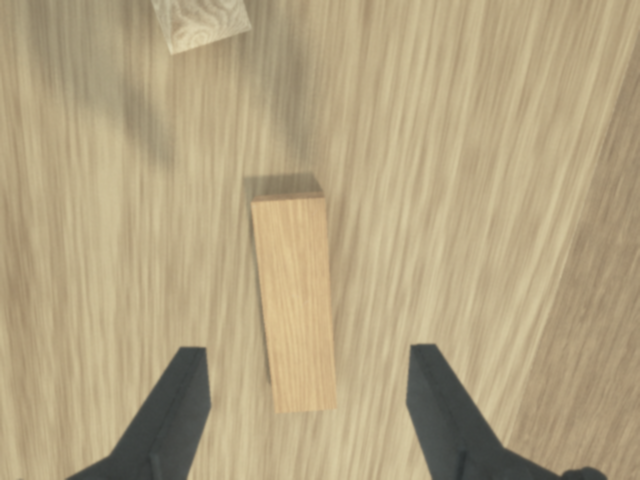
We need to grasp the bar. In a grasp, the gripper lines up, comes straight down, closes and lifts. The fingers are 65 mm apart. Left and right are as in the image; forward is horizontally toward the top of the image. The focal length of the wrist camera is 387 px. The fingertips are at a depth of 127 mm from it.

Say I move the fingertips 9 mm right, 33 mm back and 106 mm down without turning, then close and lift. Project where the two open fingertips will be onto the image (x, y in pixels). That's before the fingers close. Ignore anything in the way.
[270, 313] and [376, 312]

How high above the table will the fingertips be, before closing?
8 mm

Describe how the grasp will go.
A finger hits the bar on the way in.

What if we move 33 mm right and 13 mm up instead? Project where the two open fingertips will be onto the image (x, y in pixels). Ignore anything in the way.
[310, 402] and [526, 399]

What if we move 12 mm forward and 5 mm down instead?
[209, 335] and [406, 333]

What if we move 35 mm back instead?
[217, 461] and [400, 457]

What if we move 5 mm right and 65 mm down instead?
[252, 293] and [384, 292]

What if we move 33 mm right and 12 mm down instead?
[310, 354] and [489, 351]

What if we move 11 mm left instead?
[174, 377] and [373, 374]

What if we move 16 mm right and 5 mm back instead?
[260, 388] and [454, 385]
